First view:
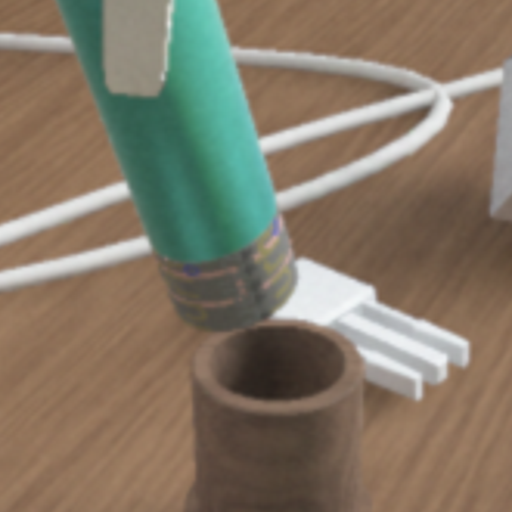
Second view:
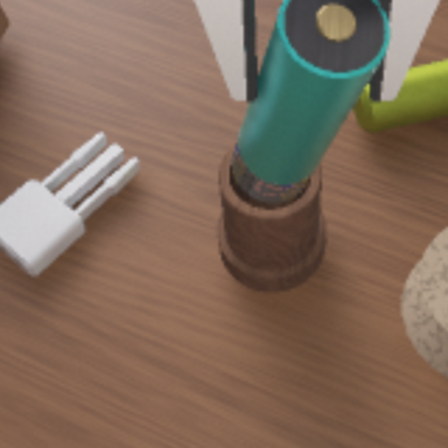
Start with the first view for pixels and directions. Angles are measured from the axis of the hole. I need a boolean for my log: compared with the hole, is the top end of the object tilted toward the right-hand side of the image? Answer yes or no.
no

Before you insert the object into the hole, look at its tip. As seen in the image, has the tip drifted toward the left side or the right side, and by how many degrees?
The right side, 14 degrees

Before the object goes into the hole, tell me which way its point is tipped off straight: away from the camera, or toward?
Away

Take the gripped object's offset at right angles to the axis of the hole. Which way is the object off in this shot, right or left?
It's off to the left.
